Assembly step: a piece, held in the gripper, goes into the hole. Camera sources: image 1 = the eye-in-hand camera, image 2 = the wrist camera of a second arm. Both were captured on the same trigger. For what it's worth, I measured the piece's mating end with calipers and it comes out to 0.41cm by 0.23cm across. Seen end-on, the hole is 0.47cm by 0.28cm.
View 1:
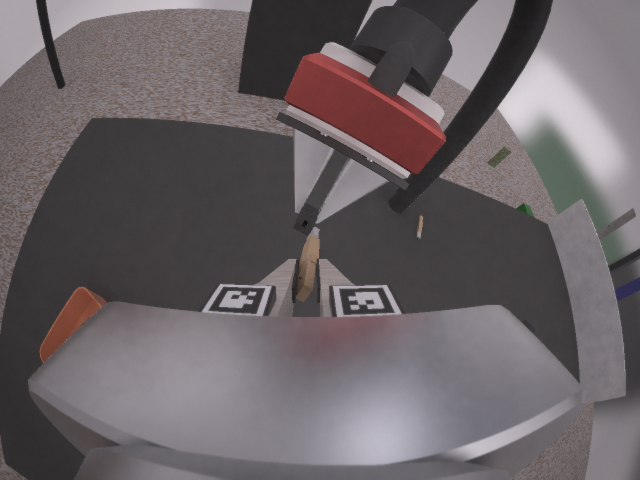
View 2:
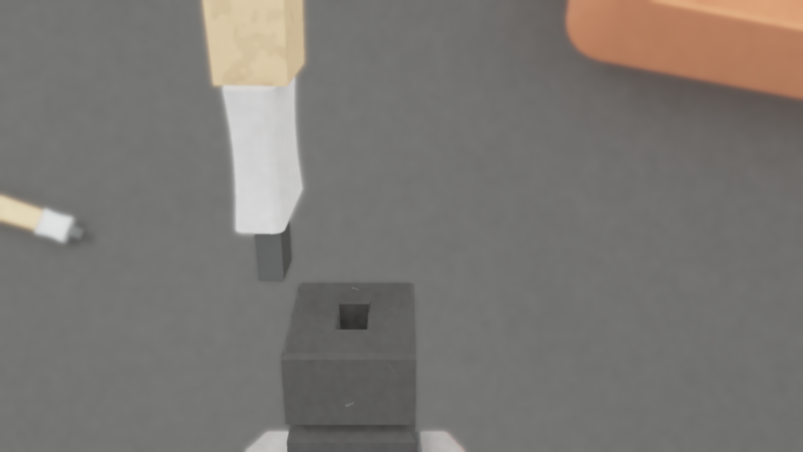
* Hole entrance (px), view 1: (304, 223)
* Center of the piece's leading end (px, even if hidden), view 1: (313, 231)
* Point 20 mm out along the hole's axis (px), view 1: (302, 235)
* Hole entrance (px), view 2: (352, 315)
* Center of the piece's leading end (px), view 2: (275, 271)
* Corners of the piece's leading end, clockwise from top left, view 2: (267, 260), (292, 261), (284, 282), (258, 281)
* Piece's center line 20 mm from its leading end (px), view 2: (259, 48)
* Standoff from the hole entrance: 4.5 mm
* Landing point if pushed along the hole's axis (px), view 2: (278, 314)
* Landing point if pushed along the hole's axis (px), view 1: (313, 228)

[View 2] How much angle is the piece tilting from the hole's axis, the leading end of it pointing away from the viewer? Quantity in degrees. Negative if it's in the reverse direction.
0.0

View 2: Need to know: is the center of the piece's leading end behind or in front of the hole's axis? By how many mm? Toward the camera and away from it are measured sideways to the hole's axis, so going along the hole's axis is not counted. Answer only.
Behind, 1.0 mm

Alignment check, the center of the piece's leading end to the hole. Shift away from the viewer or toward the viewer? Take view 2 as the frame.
Toward

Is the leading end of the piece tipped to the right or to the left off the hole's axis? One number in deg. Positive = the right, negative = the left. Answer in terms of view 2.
0.0

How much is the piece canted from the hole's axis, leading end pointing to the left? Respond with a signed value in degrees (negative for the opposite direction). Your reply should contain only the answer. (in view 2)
0.0

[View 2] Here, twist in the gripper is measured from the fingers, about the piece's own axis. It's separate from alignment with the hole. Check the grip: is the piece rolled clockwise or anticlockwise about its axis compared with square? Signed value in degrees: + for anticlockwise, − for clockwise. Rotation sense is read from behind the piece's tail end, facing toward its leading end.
-30.7

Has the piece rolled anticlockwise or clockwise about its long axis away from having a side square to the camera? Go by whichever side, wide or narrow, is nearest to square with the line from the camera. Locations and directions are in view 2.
Clockwise

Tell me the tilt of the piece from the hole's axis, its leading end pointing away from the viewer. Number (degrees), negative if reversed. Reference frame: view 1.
0.0
